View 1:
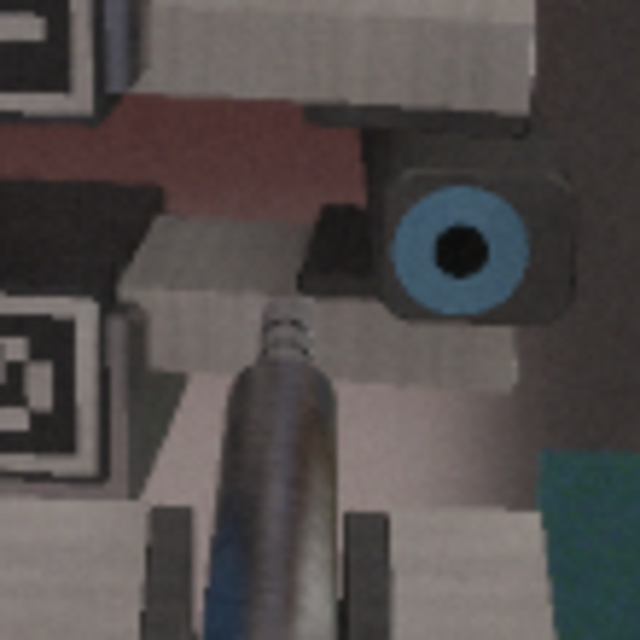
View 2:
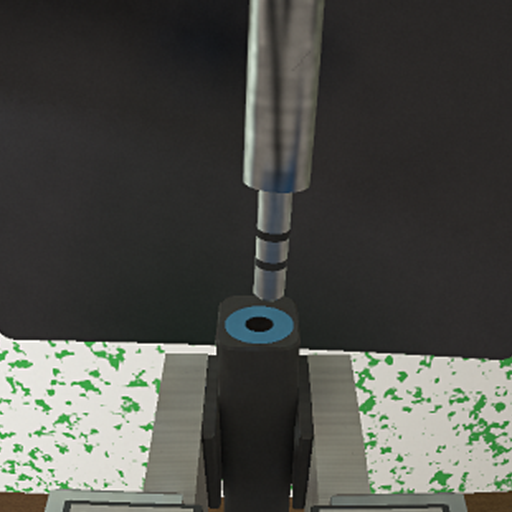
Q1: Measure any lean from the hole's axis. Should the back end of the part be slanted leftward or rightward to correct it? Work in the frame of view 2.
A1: It should be slanted leftward.
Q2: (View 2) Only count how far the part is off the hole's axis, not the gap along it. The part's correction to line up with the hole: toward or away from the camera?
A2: Away
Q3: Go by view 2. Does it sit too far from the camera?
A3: No.
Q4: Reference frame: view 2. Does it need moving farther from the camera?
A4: Yes.
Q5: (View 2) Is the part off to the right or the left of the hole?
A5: It's off to the right.
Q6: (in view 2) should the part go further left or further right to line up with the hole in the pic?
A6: further left
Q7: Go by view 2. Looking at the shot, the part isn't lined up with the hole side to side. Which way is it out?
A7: Right
